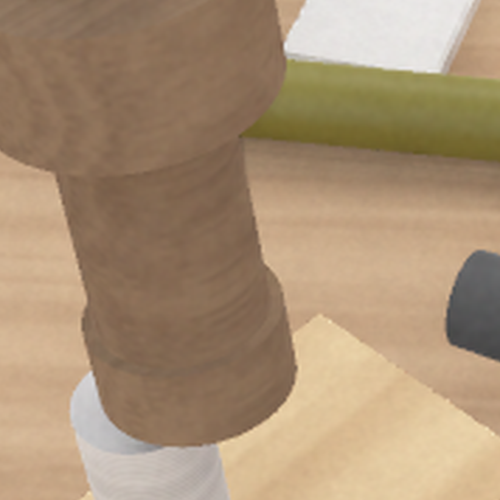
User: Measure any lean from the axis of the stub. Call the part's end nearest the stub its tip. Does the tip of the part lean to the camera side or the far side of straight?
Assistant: It leans to the camera side, by 7°.
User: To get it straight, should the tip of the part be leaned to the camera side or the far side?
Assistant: Lean it 7° to the far side.
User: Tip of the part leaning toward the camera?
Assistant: Yes
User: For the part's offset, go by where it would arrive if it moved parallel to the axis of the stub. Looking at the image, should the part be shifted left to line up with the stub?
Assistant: Yes
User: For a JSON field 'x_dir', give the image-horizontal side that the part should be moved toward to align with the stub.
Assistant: left
